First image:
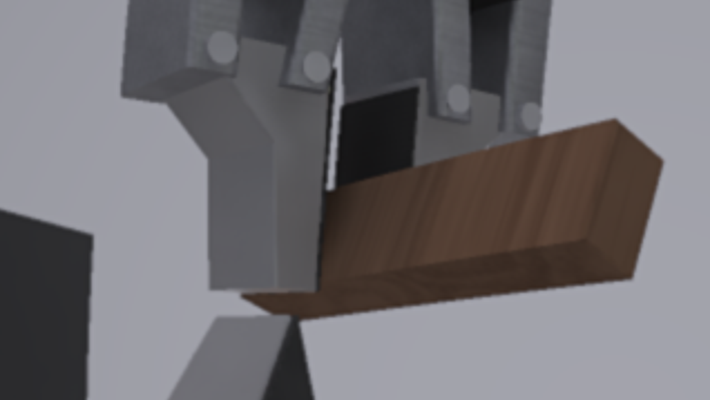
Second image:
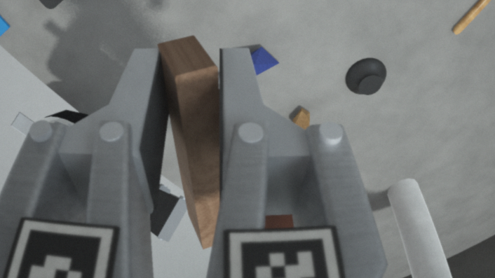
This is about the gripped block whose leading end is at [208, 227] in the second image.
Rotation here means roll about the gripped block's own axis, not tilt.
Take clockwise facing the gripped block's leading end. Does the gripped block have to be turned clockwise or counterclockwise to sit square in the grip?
Counterclockwise

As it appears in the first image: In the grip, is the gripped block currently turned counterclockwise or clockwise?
Clockwise

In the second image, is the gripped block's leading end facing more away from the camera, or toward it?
Away
